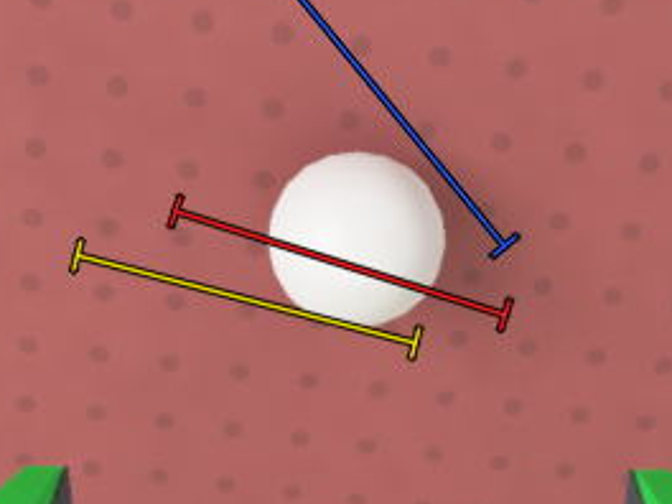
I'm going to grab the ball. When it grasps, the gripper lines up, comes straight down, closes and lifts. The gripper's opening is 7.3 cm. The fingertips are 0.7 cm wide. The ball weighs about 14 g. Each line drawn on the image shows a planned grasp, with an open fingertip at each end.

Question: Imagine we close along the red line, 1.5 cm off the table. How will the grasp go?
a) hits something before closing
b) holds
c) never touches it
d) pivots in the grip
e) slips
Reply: b
